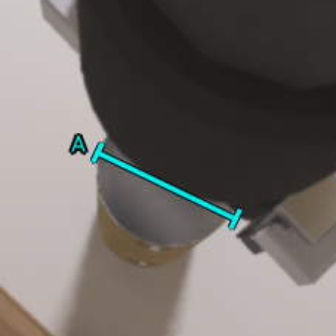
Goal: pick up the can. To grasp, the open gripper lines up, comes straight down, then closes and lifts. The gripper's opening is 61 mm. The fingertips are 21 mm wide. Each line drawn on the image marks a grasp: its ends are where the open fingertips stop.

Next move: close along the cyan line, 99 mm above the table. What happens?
It's held firmly, and lifts cleanly.
